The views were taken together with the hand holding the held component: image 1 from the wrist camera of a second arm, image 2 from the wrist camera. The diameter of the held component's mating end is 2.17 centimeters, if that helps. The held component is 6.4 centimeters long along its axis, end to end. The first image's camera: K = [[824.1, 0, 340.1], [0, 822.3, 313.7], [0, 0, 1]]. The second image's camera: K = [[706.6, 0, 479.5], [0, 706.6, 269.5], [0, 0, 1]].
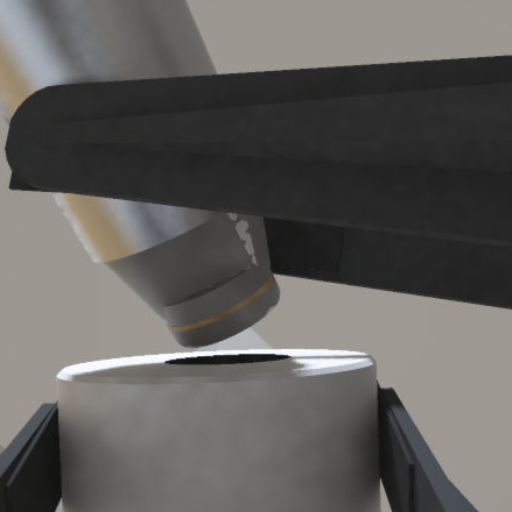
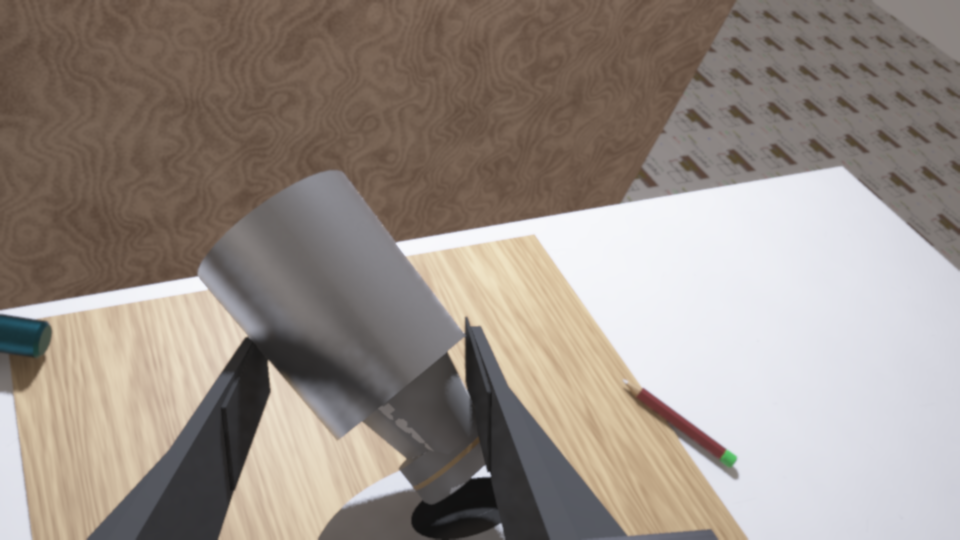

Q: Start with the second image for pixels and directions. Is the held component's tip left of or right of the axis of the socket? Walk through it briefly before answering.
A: Leading end at [468, 469], socket at [466, 505]
Gap along the axis ≈ 7.5 mm
Pushed straight in, it lands at [476, 502]
Its miss has a component of 10.9 px right
Scale that way ≈ 4.89 px/mm
Offset = 10.9 / 4.89 = 2.2 mm
Final answer: Right
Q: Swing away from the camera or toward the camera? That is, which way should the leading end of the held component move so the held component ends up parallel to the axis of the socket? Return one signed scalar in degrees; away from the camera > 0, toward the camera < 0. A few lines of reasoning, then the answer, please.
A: If it were straight, the held component would be seen about 65° from end-on
It's seen about 81° from end-on
Its rear end leans 81 - 65 = 16° away from the camera, so its leading end points toward the camera
Final answer: +16
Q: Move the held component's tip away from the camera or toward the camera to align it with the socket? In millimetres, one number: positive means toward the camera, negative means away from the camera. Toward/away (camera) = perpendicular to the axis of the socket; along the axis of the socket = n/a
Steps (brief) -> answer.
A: The second image: leading end at [468, 469], socket at [466, 505]
The first image: leading end at [230, 318], socket at [228, 358]
Let g be the gap along the axis, d the offset away from the second image's camera, and s the offset to the right in the second image
s ≈ 2.2 mm
In the second image it looks 6.8 mm out along the axis: 0.88 g + 0.47 d = 6.8
In the first image it looks 0.6 mm across the axis (right is positive): -0.9 d + 0.43 s = 0.6
Solving: g = 7.5 mm, d = 0.4 mm
Final answer: +0.4
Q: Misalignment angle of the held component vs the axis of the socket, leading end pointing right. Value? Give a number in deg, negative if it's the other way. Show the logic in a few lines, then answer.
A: Leading end at [468, 469]
50 mm back along its center line: [316, 279]
If it were straight, that would be at [409, 232]
The difference has a component of 106.0 px left
At about 5.07 px/mm, that's 106.0 / 5.07 = 20.9 mm
Its rear end leans asin(20.9 / 50) = 25° that way, so its leading end points right
Final answer: +25
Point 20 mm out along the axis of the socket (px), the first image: [224, 251]
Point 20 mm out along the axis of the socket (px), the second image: [443, 416]
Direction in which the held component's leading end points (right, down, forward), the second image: [0.63, 0.77, -0.05]
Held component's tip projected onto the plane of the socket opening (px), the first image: [231, 357]
